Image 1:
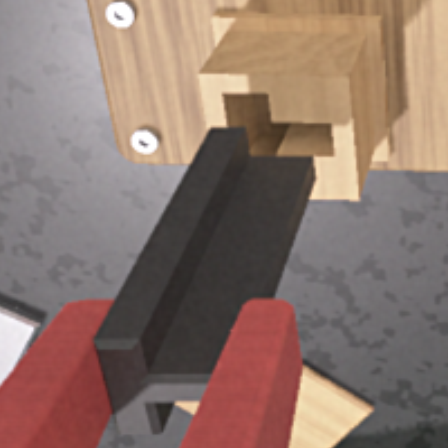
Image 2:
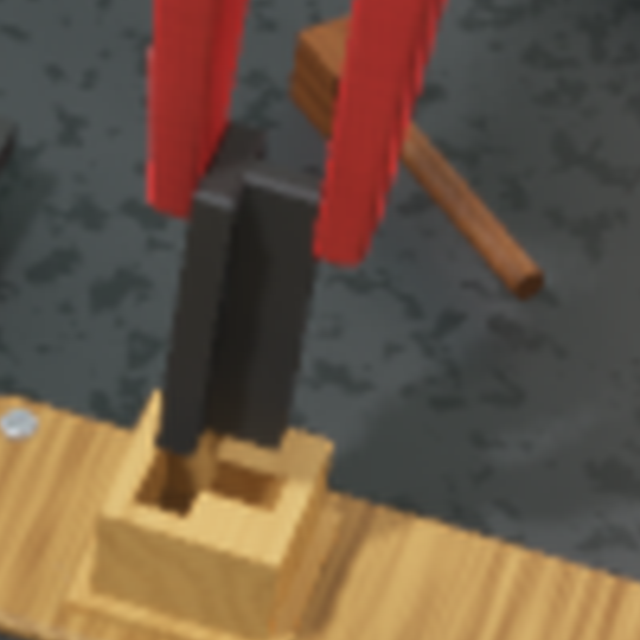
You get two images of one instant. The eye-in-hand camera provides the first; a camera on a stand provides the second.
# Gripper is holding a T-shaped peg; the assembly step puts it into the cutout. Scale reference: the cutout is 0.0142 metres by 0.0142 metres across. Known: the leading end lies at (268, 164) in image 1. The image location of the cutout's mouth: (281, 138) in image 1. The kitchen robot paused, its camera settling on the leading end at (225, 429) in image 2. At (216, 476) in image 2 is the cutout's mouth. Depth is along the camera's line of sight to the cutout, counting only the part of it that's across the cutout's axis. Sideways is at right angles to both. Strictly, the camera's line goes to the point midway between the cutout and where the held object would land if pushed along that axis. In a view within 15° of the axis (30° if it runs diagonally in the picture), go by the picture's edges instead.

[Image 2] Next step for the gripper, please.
It's lined up and straight, so guide it straight in.
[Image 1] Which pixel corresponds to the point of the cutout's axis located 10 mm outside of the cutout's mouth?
(259, 183)
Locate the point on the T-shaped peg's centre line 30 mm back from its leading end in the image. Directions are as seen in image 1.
(192, 336)
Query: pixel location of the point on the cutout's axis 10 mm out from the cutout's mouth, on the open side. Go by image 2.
(226, 409)
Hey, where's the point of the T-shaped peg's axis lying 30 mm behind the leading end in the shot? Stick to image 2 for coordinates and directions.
(260, 223)
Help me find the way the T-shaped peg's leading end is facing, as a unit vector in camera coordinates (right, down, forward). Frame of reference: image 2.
[-0.09, 0.74, 0.66]
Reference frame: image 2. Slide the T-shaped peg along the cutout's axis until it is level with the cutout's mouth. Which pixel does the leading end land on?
(219, 473)
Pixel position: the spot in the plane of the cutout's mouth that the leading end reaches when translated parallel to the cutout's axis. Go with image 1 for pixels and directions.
(281, 135)
